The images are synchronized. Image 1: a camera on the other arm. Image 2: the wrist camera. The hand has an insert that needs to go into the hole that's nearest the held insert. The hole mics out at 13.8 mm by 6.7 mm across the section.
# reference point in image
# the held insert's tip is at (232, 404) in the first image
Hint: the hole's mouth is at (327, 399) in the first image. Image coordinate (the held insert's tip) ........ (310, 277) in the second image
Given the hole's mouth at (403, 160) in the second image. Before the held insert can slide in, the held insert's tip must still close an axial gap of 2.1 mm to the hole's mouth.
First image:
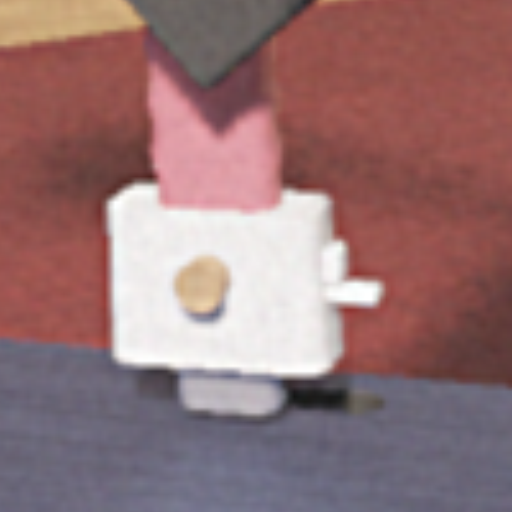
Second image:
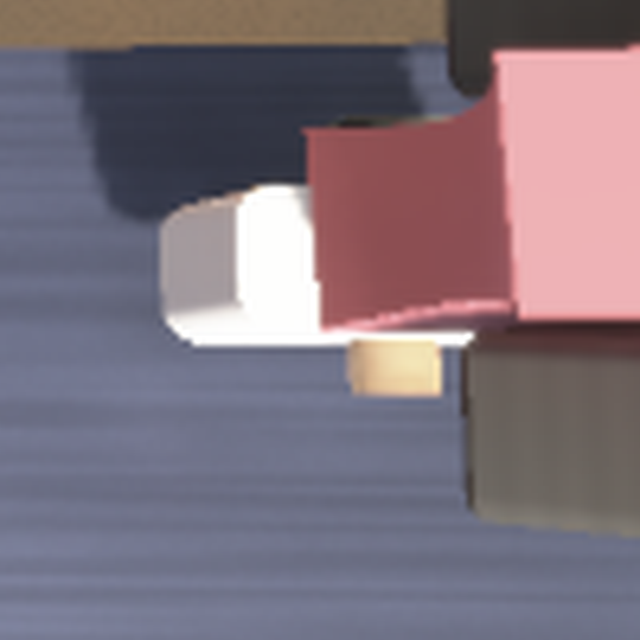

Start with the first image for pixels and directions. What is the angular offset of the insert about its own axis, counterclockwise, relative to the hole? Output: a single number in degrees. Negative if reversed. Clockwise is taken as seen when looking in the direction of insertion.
-0.1
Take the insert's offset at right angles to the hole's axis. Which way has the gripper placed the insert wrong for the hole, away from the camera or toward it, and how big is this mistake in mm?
Toward the camera, 6.2 mm.
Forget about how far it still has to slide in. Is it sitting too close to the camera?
Yes
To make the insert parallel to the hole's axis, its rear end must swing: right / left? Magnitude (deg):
right, 1.5°
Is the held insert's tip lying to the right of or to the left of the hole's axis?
left
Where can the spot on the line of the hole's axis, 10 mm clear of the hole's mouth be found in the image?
(325, 319)
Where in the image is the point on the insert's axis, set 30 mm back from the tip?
(216, 150)
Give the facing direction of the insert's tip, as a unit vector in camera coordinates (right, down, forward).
[0.01, 0.92, 0.38]
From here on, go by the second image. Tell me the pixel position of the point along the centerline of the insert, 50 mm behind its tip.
(608, 228)
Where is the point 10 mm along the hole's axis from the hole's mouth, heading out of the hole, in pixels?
(456, 144)
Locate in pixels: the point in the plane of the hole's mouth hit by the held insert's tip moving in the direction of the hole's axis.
(300, 279)
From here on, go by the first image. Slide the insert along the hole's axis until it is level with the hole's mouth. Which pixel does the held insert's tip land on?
(232, 421)
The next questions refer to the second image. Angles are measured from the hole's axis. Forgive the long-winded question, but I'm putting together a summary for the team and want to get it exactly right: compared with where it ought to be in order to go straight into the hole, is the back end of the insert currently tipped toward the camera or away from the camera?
Toward
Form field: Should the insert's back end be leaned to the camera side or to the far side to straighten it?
The back end should be leaned 1.5° to the far side.
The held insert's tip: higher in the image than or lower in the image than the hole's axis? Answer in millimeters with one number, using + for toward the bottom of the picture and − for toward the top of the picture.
+7.2
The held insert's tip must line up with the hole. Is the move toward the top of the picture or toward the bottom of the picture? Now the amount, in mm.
up, 7.2 mm
